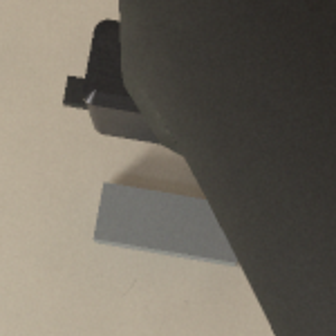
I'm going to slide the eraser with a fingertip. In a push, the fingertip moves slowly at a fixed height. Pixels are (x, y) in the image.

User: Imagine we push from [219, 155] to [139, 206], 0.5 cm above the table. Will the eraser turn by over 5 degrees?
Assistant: Yes.
